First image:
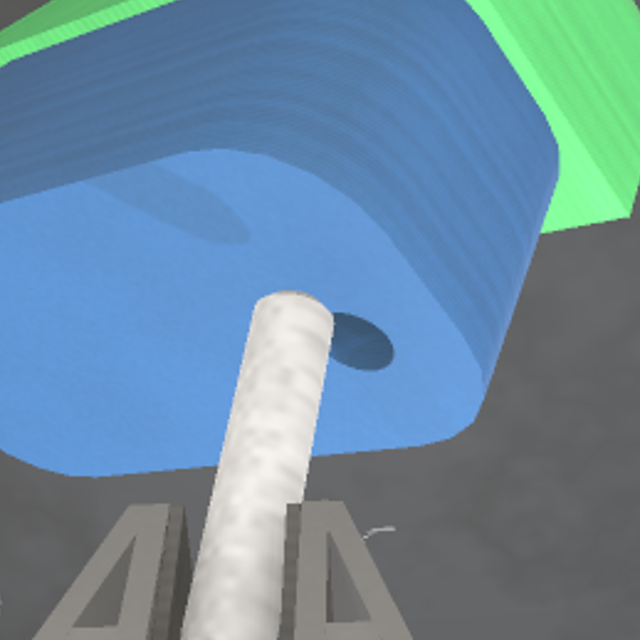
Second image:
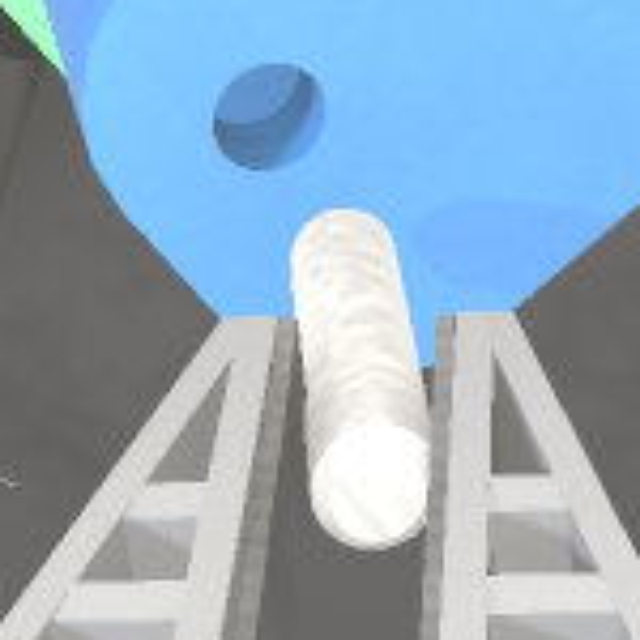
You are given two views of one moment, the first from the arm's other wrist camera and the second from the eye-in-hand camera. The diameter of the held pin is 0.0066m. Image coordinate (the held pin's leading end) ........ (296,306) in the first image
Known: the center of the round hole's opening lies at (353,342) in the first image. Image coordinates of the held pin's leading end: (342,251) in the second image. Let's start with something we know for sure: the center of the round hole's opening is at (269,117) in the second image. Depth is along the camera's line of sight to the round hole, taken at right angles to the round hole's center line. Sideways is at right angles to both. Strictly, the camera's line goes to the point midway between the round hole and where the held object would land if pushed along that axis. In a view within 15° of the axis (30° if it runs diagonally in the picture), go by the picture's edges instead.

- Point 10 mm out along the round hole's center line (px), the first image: (312,436)
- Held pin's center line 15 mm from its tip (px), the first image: (261,477)
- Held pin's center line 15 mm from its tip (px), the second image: (358,361)
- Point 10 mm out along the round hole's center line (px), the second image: (306,187)
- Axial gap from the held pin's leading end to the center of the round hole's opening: 4.0 mm
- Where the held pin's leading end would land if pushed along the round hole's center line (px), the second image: (326,222)
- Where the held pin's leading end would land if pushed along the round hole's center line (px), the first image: (313,270)
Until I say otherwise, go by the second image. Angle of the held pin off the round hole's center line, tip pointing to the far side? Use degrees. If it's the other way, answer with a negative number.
9.6
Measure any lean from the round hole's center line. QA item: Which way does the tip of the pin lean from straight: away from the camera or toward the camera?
The tip leans 9.6° away from the camera.
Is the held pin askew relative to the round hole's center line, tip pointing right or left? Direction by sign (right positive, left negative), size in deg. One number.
7.8
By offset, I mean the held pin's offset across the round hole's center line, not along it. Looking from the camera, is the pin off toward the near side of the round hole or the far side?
Far side
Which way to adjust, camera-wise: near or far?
Near.
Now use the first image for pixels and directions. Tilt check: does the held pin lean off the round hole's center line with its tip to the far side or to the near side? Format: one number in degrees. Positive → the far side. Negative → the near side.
-2.6
